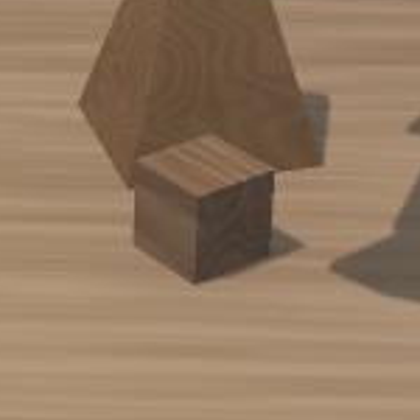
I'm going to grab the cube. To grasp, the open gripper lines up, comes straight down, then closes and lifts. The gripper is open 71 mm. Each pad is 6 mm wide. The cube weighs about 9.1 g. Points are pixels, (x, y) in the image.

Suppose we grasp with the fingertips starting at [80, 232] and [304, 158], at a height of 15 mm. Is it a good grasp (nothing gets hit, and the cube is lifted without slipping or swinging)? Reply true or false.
true
